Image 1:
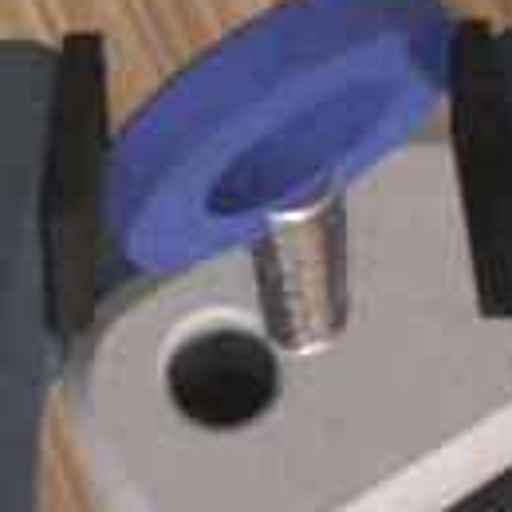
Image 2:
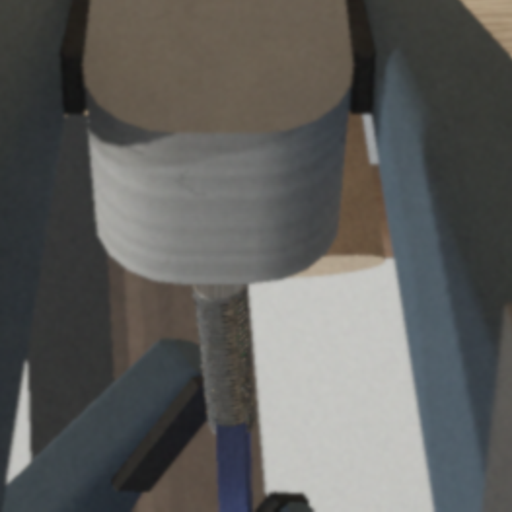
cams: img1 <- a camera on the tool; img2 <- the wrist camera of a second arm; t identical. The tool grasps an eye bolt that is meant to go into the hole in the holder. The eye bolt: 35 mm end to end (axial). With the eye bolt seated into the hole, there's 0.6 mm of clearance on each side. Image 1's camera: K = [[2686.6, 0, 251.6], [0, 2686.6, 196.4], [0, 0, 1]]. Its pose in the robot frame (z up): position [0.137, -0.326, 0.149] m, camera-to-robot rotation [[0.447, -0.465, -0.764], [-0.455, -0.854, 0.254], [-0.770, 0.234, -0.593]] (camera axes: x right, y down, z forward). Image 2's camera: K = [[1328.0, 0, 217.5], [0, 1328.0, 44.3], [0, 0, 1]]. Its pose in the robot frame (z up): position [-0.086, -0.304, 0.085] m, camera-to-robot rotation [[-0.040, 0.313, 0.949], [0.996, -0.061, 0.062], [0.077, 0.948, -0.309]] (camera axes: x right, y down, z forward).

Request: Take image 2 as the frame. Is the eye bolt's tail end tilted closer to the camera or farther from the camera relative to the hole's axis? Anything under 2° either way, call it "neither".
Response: neither
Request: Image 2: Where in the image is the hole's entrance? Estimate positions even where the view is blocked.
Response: (244, 210)
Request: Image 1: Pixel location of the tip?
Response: (302, 306)
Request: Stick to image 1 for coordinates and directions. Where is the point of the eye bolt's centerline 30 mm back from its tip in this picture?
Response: (276, 95)
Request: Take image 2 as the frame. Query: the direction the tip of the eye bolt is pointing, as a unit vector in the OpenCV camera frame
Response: [-0.06, -0.76, -0.64]
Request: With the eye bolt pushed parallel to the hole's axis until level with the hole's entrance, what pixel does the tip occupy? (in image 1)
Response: (302, 362)
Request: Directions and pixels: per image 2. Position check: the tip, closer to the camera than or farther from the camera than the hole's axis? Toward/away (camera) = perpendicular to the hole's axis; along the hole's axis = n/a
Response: Farther
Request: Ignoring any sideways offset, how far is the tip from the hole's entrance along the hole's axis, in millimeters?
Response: 13.2 mm
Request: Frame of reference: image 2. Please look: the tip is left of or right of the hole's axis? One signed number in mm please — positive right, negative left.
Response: -2.1
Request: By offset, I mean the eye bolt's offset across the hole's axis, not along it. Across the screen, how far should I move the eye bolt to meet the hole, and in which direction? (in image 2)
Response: 2.1 mm to the right
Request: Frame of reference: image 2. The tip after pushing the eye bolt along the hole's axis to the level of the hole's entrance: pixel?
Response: (219, 175)
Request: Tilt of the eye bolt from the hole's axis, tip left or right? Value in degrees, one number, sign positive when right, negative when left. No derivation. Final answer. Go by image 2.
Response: -3
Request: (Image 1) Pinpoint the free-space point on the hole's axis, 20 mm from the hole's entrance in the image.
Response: (208, 282)
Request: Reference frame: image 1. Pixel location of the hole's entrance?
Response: (221, 370)
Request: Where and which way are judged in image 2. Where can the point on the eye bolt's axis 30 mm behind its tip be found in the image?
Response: (236, 465)
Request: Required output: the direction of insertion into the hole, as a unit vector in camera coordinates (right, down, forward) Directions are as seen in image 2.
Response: [0.00, -0.76, -0.65]
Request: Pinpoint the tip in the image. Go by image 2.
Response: (219, 278)
